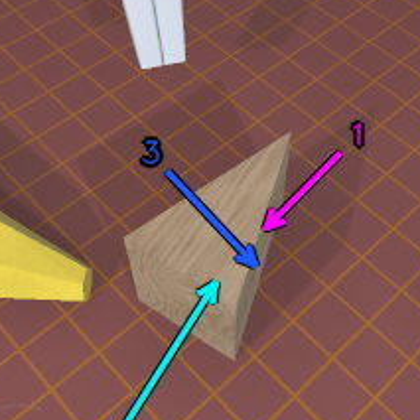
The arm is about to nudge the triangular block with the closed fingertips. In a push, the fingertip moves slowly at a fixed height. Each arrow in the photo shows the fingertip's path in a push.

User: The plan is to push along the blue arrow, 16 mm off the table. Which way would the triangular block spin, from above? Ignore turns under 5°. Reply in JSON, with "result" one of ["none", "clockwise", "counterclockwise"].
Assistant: {"result": "clockwise"}
